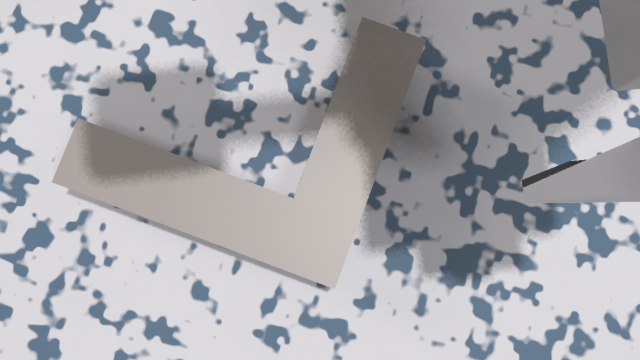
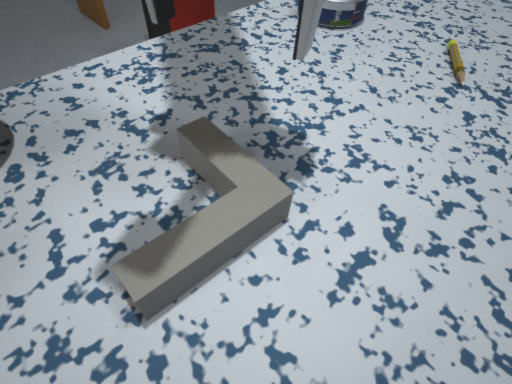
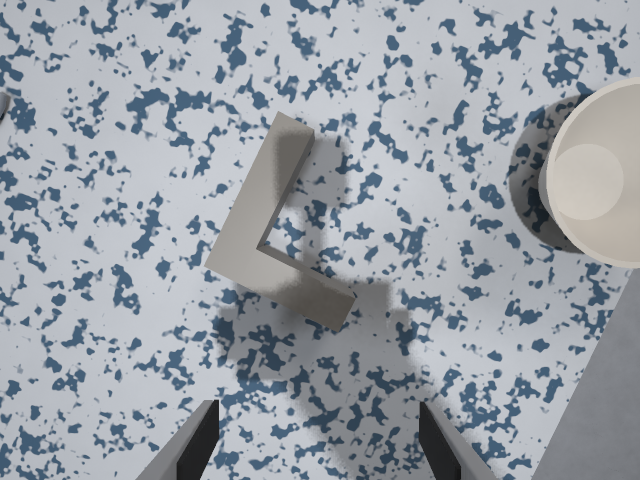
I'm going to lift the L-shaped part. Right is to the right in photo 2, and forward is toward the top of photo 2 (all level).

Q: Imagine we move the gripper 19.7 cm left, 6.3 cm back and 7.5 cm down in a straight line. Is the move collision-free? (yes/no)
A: no
